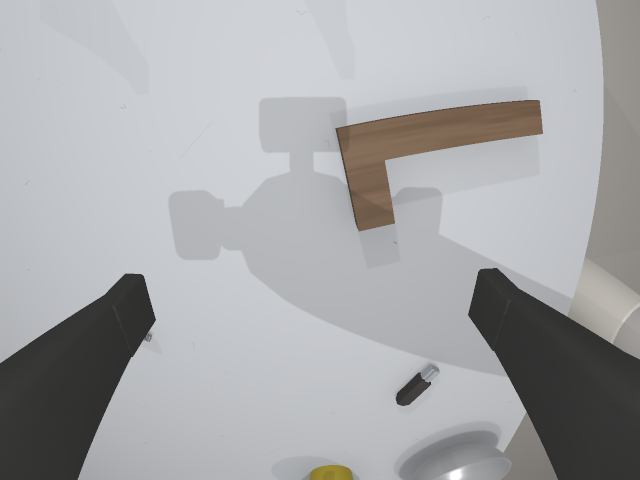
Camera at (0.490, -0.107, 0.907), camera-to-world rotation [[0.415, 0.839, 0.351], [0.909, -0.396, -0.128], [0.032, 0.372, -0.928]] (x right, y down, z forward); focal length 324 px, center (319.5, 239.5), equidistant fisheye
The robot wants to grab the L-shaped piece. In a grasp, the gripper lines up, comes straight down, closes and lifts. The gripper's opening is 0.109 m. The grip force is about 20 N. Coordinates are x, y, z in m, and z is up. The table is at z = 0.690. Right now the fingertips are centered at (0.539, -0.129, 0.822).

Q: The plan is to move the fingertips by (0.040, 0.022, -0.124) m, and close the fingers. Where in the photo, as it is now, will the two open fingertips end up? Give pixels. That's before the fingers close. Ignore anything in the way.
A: (285, 237) and (435, 235)

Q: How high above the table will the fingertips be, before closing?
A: 0.008 m

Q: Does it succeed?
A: No.

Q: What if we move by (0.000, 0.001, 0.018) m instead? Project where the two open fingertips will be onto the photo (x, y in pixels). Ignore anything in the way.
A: (129, 328) and (498, 321)

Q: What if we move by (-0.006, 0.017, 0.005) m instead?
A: (171, 274) and (519, 266)

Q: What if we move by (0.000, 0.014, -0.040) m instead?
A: (213, 237) and (460, 234)

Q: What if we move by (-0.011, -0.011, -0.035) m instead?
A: (152, 243) and (406, 239)
